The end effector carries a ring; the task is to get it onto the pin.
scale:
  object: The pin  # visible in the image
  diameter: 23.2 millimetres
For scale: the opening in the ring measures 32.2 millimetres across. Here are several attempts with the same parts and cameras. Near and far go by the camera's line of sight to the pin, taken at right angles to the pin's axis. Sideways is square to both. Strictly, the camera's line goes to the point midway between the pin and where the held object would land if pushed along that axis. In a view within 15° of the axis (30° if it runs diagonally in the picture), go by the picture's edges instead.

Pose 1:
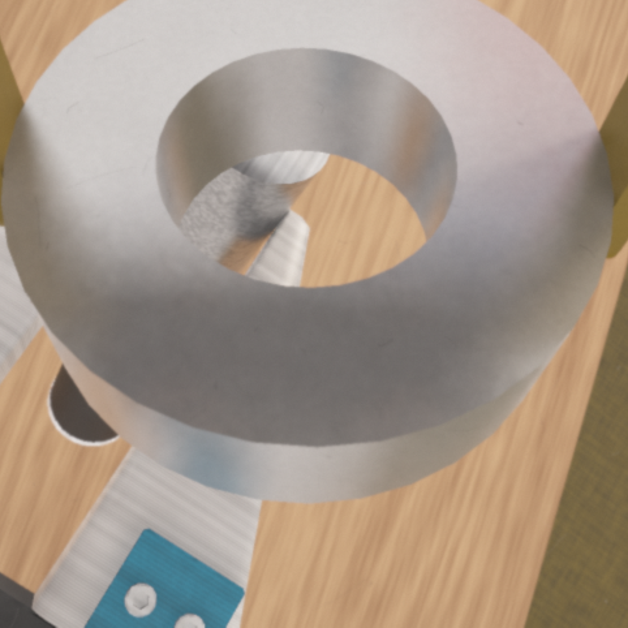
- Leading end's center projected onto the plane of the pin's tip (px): [263, 293]
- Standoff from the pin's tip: 13.1 mm

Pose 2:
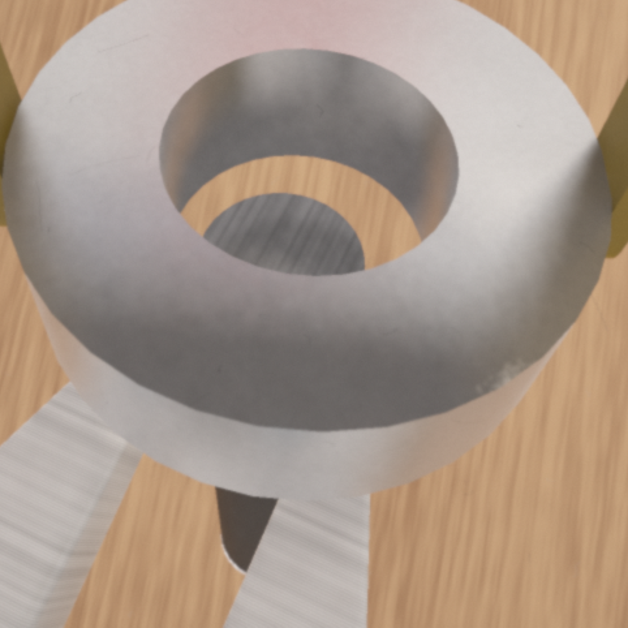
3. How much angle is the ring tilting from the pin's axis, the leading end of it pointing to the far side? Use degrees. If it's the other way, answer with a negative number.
-2
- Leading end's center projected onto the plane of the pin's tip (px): [294, 285]
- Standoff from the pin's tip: 8.3 mm

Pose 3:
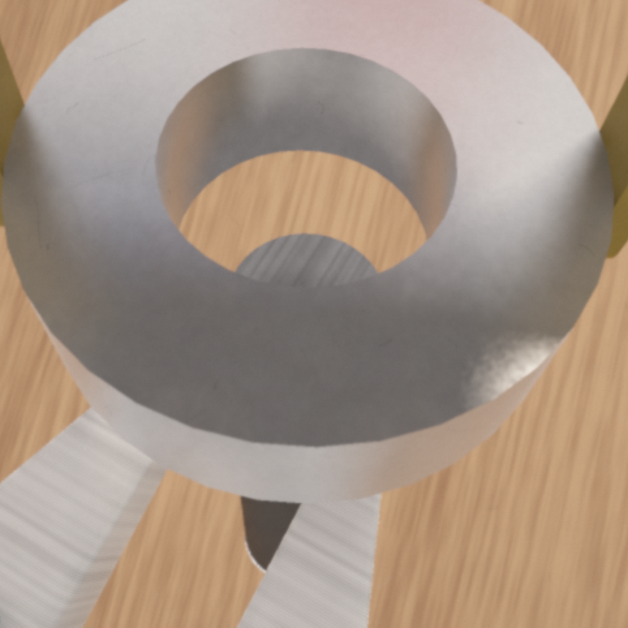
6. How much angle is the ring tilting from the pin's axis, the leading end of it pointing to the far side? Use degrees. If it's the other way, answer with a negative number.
0
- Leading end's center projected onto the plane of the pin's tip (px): [298, 310]
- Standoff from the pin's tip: 16.1 mm

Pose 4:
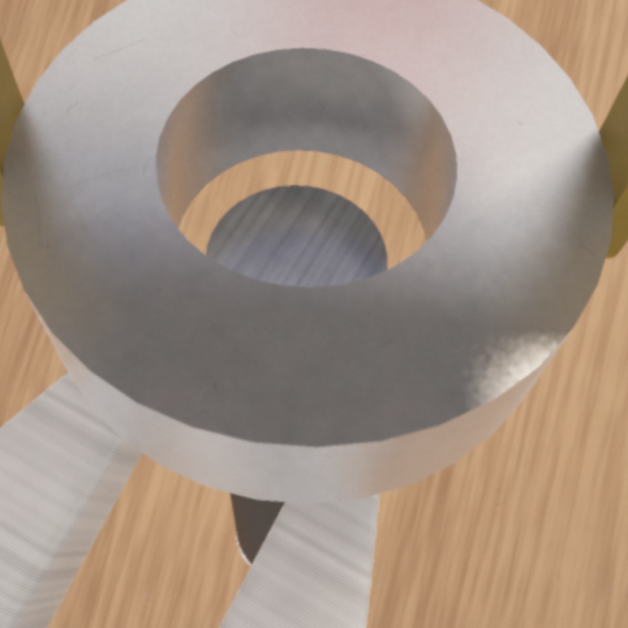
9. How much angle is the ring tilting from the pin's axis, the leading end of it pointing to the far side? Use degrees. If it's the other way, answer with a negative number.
0
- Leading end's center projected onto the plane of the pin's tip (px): [300, 252]
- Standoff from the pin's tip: 0.6 mm

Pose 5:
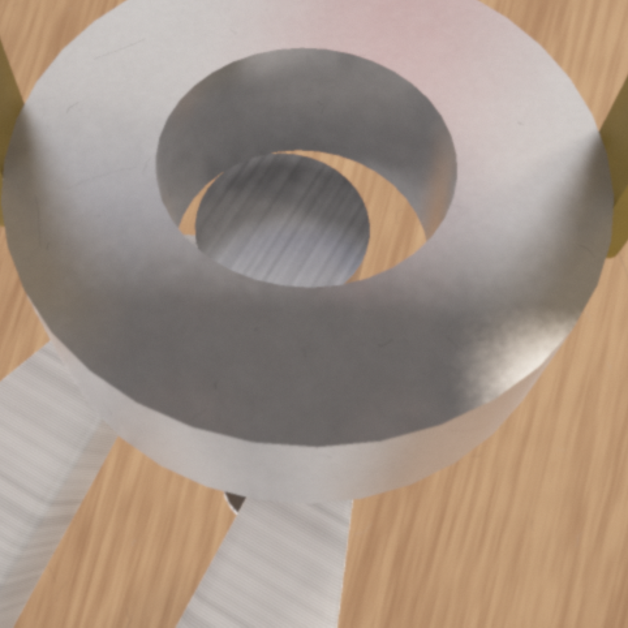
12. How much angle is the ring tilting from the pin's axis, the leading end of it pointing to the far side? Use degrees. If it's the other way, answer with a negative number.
-3
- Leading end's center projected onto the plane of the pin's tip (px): [300, 259]
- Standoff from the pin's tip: 2.5 mm

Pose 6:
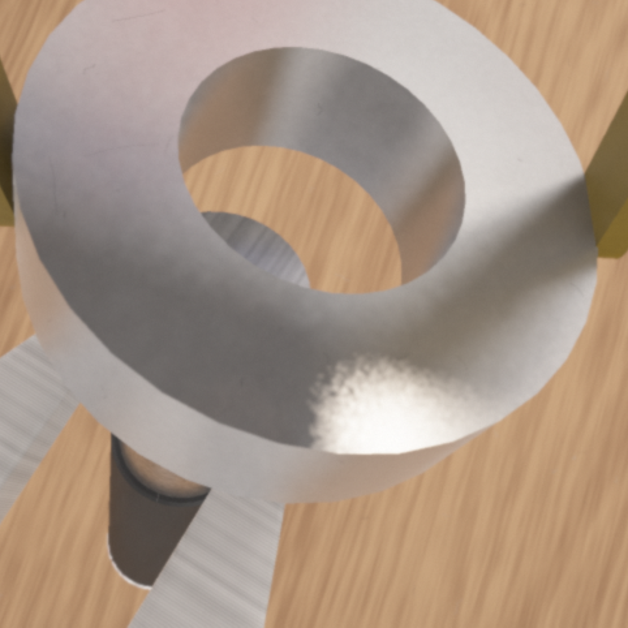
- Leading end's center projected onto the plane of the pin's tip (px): [278, 260]
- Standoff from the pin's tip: 3.0 mm

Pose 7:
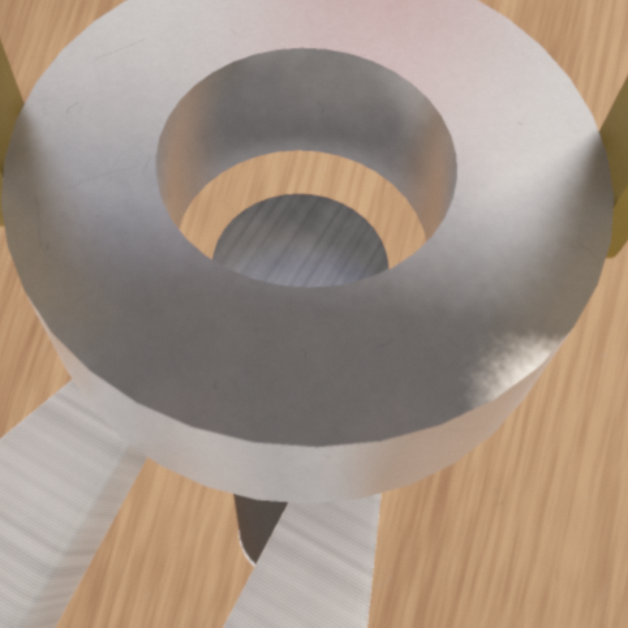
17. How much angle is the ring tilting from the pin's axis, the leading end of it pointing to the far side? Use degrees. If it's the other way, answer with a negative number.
0
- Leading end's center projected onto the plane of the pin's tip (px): [300, 265]
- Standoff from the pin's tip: 3.7 mm

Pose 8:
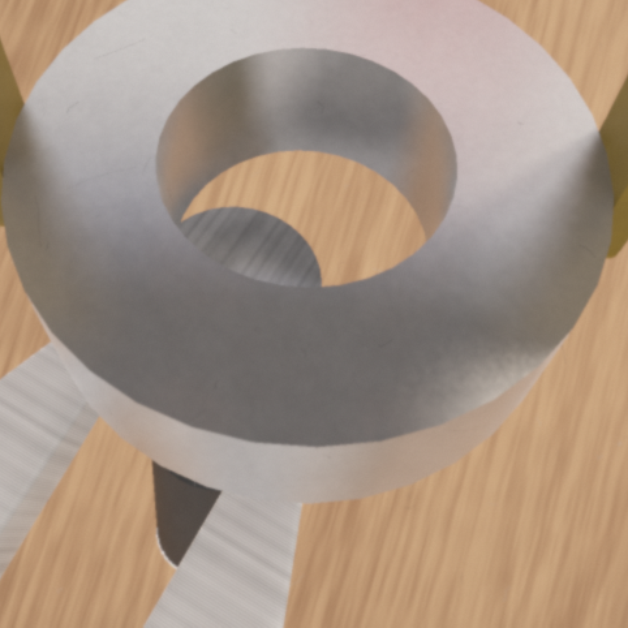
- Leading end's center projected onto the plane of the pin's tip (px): [292, 281]
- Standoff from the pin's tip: 8.1 mm
